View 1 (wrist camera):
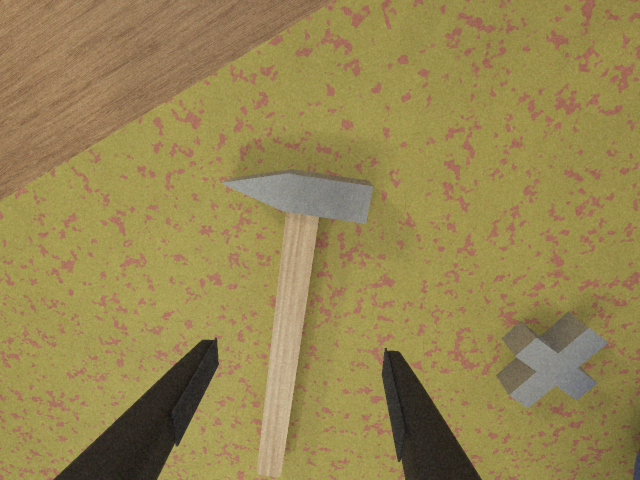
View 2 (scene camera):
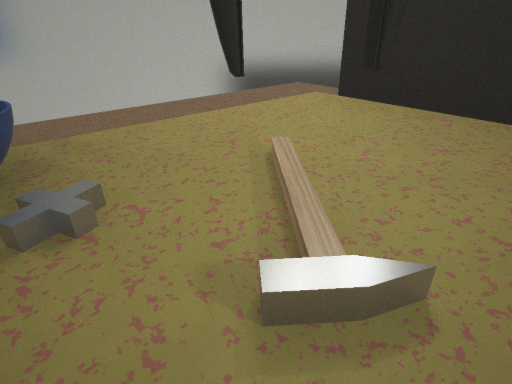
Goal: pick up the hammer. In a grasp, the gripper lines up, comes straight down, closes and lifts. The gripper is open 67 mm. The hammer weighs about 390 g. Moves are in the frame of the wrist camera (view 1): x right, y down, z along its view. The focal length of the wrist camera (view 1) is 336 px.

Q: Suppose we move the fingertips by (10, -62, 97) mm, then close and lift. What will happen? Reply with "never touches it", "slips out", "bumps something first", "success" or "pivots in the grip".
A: success

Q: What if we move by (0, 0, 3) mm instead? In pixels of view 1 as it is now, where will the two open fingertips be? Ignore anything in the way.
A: (220, 349) and (381, 358)

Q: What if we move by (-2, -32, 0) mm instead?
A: (213, 273) and (378, 282)

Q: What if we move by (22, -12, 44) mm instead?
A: (284, 301) and (409, 308)

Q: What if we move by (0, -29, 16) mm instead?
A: (228, 276) and (376, 284)

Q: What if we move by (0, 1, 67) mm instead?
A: (251, 315) and (362, 321)

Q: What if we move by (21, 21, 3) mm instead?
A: (270, 399) and (432, 410)

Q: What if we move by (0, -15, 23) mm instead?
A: (232, 303) and (373, 310)

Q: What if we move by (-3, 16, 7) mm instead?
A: (216, 382) and (373, 392)
